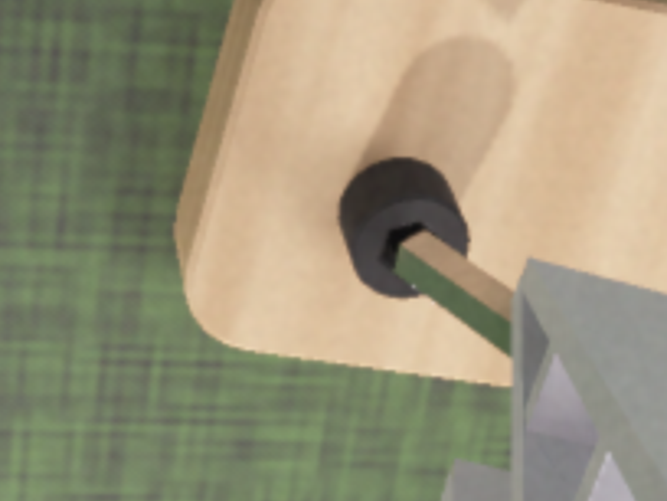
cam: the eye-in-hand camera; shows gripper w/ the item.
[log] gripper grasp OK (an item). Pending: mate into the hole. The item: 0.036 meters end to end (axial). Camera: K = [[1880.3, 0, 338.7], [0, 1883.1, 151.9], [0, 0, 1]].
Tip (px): [416, 257]
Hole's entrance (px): [411, 249]
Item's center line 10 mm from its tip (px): [481, 303]
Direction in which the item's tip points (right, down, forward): [-0.49, -0.33, 0.81]
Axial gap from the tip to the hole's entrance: 3.9 mm
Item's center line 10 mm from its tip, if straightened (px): [442, 321]
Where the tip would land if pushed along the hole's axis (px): [407, 233]
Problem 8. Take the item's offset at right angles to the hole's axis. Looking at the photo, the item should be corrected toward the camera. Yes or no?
No
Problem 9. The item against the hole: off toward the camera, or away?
toward the camera
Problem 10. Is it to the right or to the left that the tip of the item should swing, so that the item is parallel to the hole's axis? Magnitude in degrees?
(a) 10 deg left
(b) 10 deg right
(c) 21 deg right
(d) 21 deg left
c
